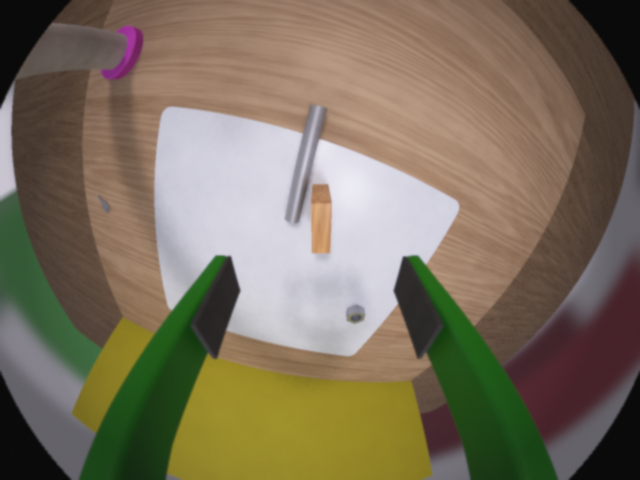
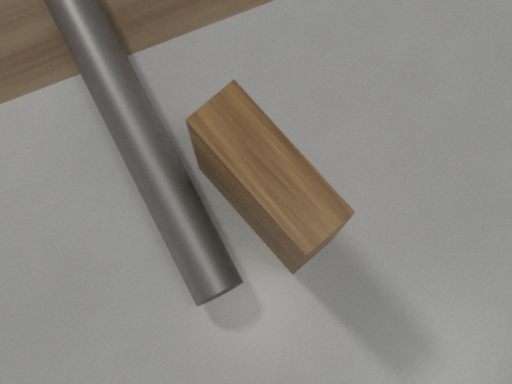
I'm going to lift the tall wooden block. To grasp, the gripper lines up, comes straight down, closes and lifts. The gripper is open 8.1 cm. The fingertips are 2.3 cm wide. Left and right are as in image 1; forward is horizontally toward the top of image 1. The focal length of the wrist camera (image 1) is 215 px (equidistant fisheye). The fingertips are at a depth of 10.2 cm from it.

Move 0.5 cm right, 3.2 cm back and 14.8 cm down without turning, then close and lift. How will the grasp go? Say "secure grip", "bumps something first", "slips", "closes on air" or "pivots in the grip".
secure grip

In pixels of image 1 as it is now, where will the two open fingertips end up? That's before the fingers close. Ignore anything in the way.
(286, 214) and (356, 214)

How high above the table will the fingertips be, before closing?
3.4 cm

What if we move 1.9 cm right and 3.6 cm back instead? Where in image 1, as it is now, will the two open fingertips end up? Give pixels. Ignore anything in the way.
(281, 320) and (412, 316)

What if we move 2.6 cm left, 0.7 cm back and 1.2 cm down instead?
(205, 269) and (343, 272)

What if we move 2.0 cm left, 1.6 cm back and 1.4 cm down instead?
(219, 278) and (352, 281)

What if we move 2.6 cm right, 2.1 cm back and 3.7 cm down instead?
(295, 264) and (409, 263)

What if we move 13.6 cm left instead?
(93, 262) and (156, 270)

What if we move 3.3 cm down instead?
(252, 240) and (381, 240)

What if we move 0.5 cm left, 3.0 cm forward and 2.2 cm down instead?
(230, 202) and (385, 201)

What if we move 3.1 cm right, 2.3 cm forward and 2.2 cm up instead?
(288, 264) and (484, 259)
